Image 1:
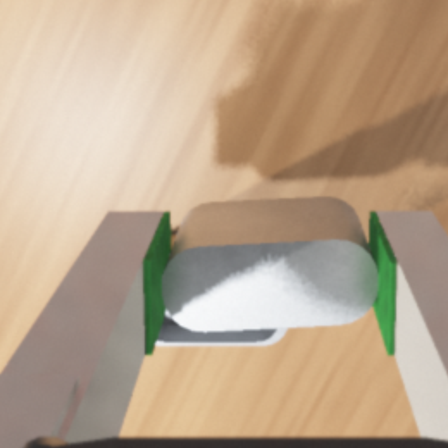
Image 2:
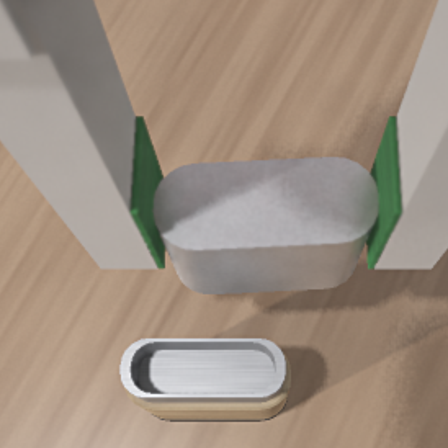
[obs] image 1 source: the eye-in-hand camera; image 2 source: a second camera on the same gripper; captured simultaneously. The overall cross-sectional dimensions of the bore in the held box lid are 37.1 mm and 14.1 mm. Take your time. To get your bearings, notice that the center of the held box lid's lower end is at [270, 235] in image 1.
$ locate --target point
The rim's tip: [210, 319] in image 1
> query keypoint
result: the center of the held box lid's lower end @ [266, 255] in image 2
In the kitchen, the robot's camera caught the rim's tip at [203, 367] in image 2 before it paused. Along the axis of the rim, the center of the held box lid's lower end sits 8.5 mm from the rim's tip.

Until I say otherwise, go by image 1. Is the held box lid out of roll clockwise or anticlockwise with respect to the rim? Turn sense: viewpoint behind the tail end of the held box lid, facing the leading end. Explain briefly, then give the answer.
Across its leading end, its midline runs from [179, 239] to [360, 230]
Matched to the rim, that would run from [179, 235] to [360, 235]
So it's rolled about 3° anticlockwise
=> Anticlockwise
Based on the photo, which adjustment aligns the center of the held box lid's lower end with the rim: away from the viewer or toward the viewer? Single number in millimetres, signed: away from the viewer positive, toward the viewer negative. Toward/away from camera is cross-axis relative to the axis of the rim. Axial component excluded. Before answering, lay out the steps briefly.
Leading end at [270, 235], rim at [210, 319]
Gap along the axis ≈ 8.5 mm
Pushed straight on, it lands at [270, 223]
Its miss has a component of 101.0 px toward the viewer
Scale that way ≈ 4.21 px/mm
Offset = 101.0 / 4.21 = 24.0 mm
=> 24.0
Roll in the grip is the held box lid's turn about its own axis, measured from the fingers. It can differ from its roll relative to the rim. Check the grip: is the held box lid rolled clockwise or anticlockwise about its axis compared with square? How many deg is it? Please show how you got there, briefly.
Across its leading end, its midline runs from [179, 239] to [360, 230]
Square in the fingers, that would run from [179, 235] to [360, 235]
So it's rolled about 3° anticlockwise
=> Anticlockwise, 3°
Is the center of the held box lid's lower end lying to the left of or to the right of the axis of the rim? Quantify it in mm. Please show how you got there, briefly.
Leading end at [270, 235], rim at [210, 319]
Gap along the axis ≈ 8.5 mm
Pushed straight on, it lands at [270, 223]
Its miss has a component of 50.0 px to the right
Scale that way ≈ 4.42 px/mm
Offset = 50.0 / 4.42 = 11.3 mm
=> Right, 11.3 mm
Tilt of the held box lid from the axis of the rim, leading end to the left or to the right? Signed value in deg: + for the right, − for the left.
0
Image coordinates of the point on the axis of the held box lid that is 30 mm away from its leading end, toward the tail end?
[270, 285]
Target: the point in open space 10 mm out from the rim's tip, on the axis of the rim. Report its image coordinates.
[207, 337]
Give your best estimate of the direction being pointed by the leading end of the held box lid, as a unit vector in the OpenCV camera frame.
[0.00, -0.18, 0.98]
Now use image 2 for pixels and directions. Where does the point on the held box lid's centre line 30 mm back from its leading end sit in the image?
[266, 202]
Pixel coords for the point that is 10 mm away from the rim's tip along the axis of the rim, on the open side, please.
[198, 360]
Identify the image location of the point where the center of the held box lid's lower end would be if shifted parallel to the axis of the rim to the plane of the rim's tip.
[266, 267]
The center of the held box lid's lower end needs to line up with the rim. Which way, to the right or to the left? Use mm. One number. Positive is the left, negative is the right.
13.7
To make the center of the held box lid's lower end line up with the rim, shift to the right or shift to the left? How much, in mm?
Left, 13.7 mm
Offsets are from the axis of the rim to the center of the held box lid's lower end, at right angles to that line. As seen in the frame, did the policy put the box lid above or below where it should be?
Above
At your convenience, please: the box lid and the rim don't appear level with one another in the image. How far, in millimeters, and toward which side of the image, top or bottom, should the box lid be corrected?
Toward the bottom, 22.7 mm
